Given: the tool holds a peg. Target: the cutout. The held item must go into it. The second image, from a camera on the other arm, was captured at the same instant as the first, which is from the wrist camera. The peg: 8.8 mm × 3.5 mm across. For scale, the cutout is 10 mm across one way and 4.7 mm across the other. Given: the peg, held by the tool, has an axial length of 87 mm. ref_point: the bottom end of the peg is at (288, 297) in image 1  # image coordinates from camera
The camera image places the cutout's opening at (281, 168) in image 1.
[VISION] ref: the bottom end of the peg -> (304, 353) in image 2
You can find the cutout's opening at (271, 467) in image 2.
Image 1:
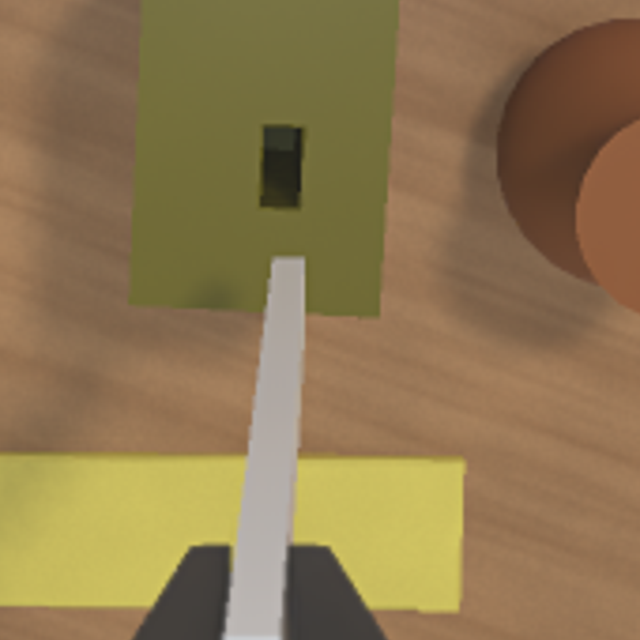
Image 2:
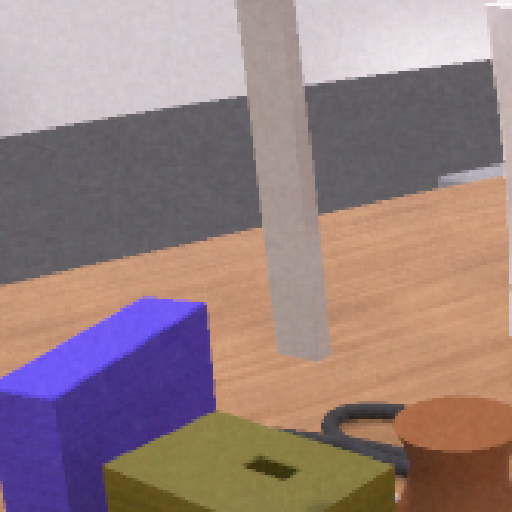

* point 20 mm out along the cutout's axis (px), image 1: (284, 211)
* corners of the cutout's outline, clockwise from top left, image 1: (264, 126), (304, 128), (299, 209), (260, 207)
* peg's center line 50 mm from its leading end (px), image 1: (272, 476)
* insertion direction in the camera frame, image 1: [0.00, -0.15, 0.99]
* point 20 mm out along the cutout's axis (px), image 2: (263, 363)
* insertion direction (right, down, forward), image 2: [0.10, 0.95, 0.31]
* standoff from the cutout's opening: 23.3 mm
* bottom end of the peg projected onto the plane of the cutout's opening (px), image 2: (311, 477)
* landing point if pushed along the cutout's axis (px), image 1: (285, 239)
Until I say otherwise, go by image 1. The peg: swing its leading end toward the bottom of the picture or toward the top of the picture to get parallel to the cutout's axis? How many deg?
0°
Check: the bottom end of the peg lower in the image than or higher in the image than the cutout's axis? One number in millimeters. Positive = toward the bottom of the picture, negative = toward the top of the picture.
8.8
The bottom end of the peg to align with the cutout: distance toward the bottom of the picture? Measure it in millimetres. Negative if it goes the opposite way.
-8.8
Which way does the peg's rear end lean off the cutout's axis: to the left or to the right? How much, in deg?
left, 3°
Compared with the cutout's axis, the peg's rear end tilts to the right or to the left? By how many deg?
left, 3°
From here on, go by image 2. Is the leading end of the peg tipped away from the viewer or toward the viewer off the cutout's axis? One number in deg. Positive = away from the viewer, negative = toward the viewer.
2
